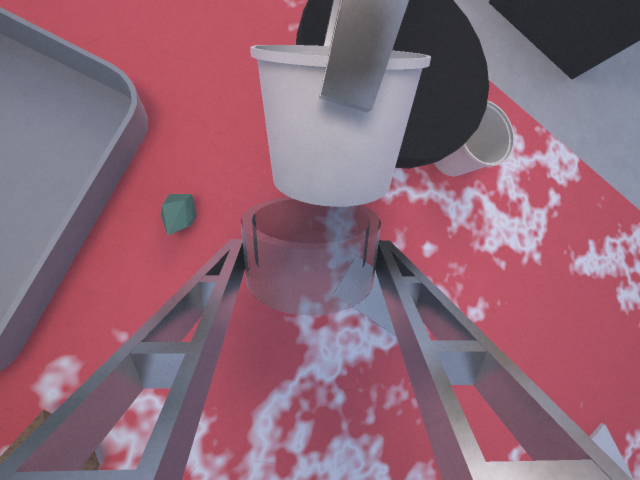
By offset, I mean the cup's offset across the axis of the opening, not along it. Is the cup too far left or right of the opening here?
right
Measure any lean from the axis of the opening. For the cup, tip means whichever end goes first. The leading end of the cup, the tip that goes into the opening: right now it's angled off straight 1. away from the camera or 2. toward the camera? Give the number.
1
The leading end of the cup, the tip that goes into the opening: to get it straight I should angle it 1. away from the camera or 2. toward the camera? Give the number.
2
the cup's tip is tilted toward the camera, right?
no
